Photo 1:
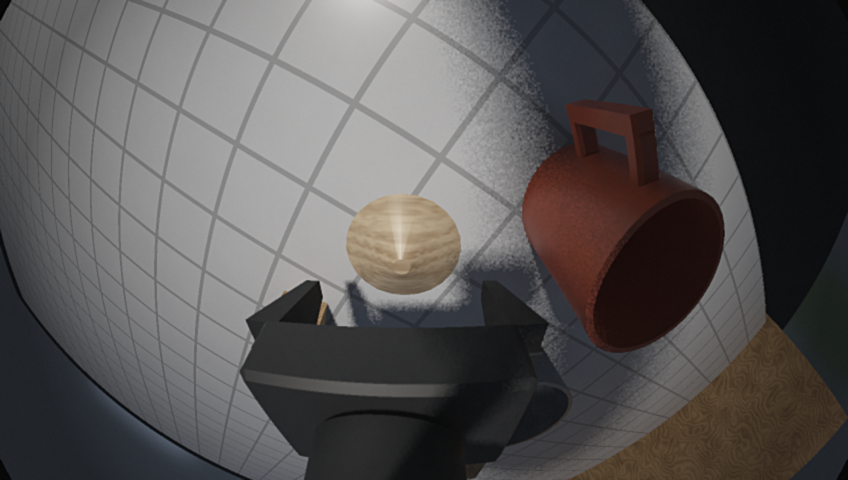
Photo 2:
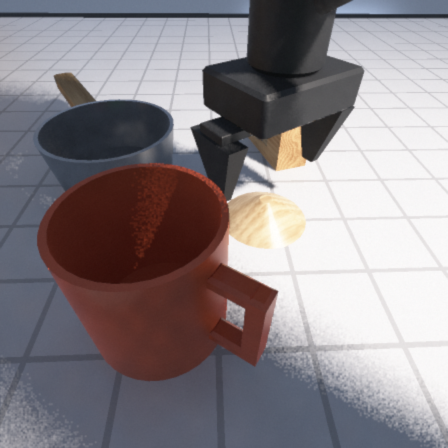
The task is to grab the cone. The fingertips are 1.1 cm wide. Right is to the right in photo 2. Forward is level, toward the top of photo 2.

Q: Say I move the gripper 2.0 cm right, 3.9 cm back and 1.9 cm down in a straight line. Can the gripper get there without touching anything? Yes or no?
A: Yes
